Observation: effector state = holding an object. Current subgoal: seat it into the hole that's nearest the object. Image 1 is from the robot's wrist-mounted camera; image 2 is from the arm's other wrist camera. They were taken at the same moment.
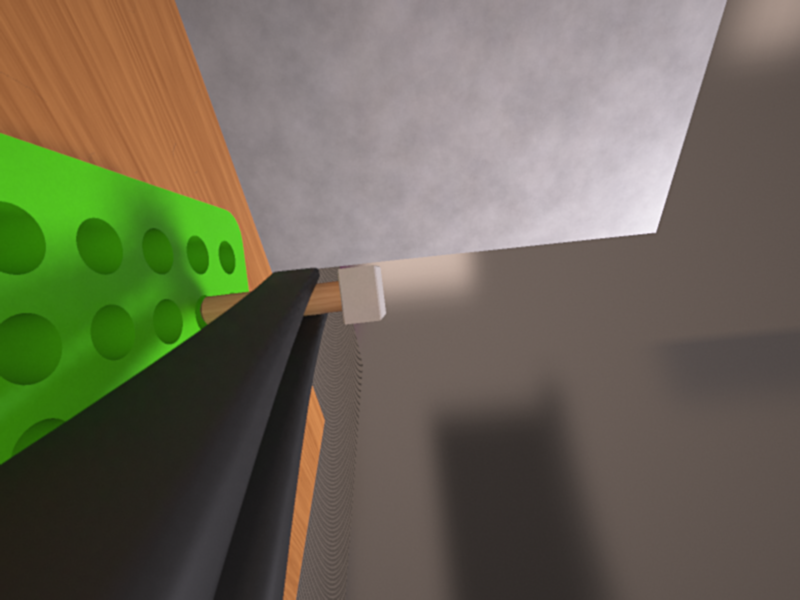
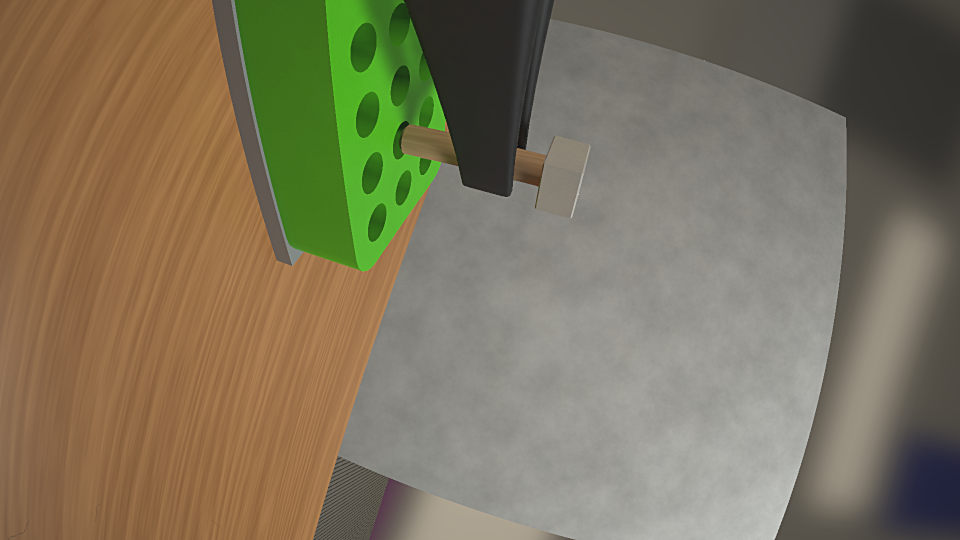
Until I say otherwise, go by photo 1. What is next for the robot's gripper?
It's lined up and straight, so push it straight in.

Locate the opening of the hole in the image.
(206, 314)

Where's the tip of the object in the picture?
(206, 311)

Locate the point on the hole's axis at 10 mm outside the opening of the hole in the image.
(233, 311)

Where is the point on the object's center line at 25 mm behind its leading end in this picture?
(273, 303)

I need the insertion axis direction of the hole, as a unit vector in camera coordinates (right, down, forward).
[-0.99, 0.10, 0.05]

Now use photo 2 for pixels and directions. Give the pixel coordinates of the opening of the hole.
(401, 140)

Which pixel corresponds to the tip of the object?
(403, 138)

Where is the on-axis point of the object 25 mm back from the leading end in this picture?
(469, 152)

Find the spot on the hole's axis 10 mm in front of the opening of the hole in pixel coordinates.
(427, 146)

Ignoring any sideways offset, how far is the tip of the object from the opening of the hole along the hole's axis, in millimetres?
0 mm

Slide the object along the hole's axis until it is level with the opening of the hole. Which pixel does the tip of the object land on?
(403, 138)

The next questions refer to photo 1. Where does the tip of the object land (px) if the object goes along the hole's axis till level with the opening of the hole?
(205, 311)
